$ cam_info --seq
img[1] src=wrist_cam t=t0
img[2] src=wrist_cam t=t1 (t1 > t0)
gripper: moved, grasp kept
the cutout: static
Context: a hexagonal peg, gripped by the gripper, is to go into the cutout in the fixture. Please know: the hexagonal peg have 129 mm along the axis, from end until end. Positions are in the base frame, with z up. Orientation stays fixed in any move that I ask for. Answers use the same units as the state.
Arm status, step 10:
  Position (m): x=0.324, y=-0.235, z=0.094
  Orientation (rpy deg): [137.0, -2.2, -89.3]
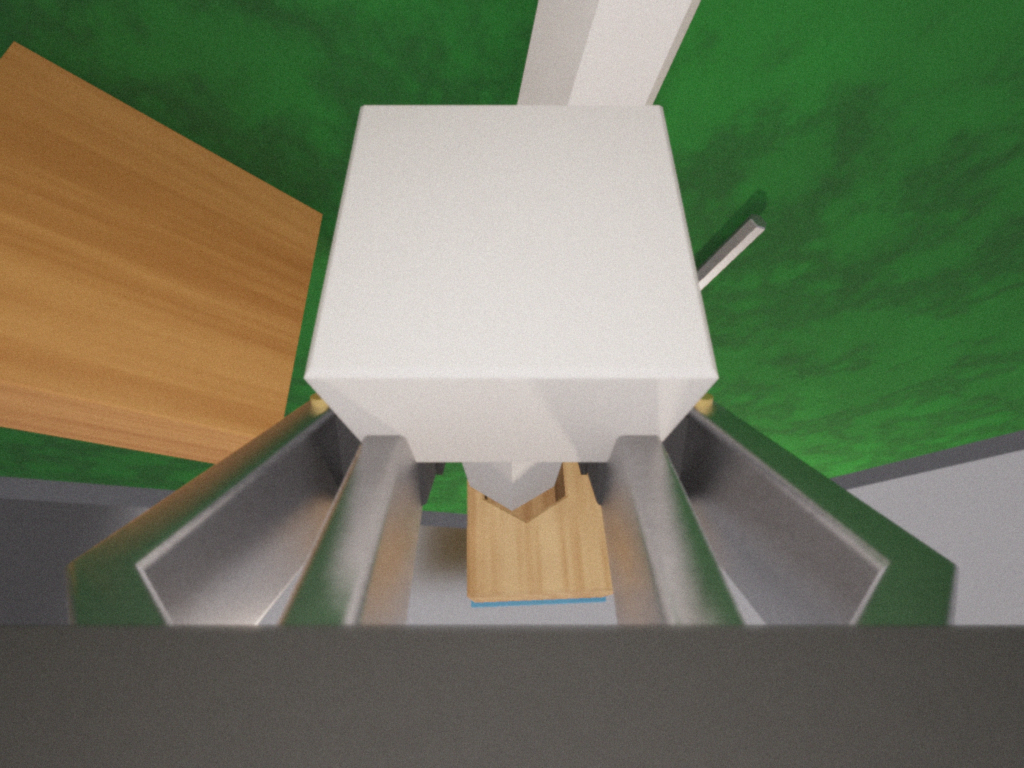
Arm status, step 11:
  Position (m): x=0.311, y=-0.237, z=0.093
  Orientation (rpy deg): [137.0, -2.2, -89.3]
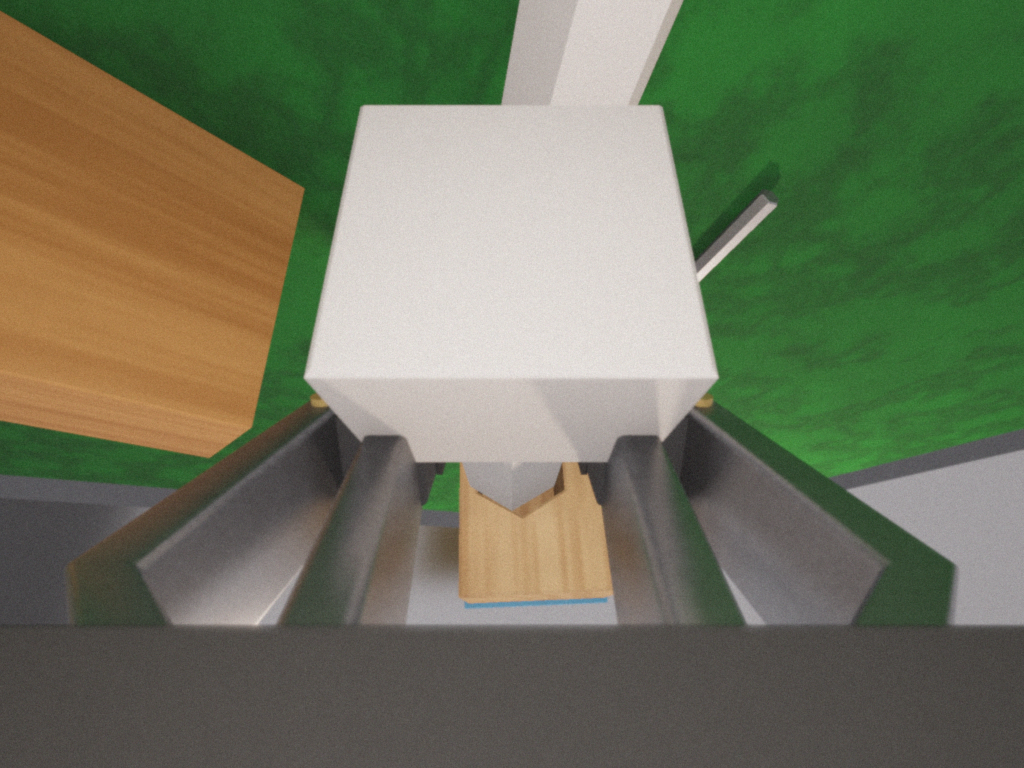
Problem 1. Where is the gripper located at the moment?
x=0.311, y=-0.237, z=0.093

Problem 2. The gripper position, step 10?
x=0.324, y=-0.235, z=0.094

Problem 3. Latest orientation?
[137.0, -2.2, -89.3]
